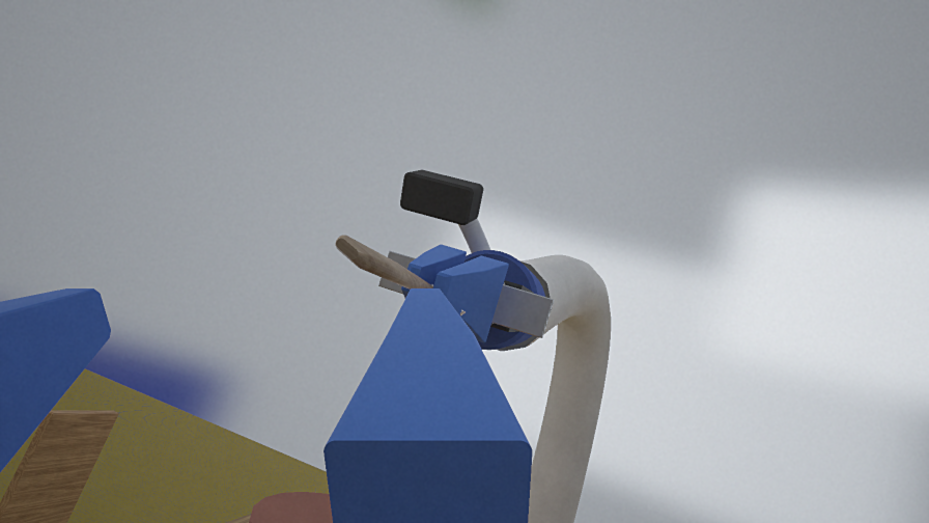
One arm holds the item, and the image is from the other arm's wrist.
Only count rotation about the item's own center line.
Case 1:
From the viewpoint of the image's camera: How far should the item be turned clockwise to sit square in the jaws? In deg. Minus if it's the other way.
-22
